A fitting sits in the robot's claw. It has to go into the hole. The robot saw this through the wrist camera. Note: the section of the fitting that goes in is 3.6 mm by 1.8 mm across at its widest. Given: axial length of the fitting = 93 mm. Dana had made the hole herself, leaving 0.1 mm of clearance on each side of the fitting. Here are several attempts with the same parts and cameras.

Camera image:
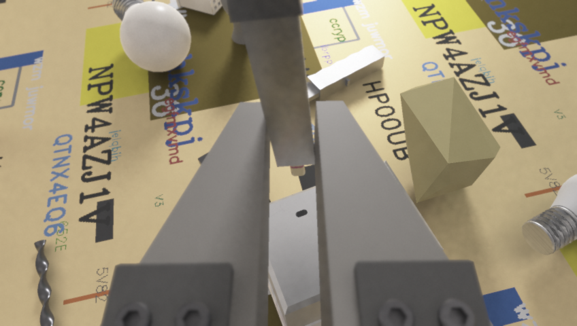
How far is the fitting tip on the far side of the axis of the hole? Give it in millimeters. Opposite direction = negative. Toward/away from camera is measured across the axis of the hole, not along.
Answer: -1.7
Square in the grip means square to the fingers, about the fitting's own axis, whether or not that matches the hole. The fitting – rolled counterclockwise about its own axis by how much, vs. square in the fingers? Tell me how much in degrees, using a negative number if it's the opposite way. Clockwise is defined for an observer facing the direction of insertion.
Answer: 0
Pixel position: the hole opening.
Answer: (301, 213)
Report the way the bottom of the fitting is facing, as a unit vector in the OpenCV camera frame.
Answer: [0.11, 0.54, 0.83]

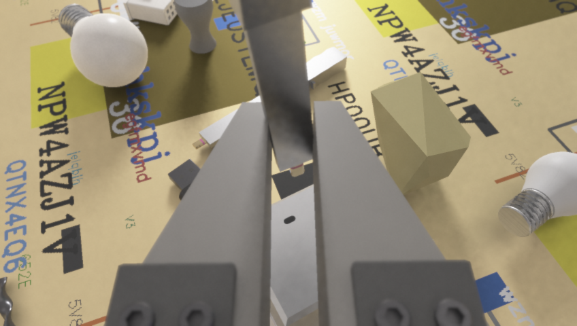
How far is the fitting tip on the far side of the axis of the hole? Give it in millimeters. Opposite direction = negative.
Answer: 1.5
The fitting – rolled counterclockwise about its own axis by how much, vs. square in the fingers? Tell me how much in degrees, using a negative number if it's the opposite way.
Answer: 21
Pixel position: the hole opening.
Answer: (289, 219)
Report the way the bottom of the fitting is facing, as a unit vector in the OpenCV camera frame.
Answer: [0.10, 0.53, 0.84]
